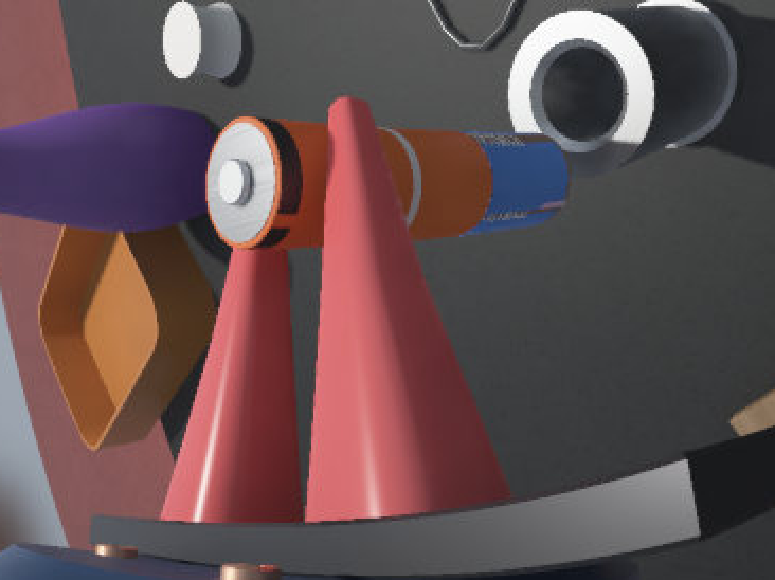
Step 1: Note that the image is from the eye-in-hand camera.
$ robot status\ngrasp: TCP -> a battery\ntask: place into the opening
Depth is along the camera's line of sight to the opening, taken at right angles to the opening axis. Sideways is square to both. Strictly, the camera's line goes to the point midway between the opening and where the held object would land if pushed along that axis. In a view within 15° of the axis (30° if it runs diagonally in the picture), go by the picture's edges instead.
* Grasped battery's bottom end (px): (531, 179)
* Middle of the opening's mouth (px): (577, 95)
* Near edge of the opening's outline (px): (617, 81)
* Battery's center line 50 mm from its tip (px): (327, 185)
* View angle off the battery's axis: 35 degrees
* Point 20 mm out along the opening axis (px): (519, 108)
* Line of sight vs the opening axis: 31 degrees
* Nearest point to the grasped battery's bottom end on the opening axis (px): (552, 101)
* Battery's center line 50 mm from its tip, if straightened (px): (331, 236)
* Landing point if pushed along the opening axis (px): (556, 170)
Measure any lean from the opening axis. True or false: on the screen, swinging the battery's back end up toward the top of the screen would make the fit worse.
True
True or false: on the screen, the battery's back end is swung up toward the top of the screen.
True
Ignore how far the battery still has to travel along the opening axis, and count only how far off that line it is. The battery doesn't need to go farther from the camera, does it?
No, it doesn't.
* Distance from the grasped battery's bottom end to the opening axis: 16.1 mm
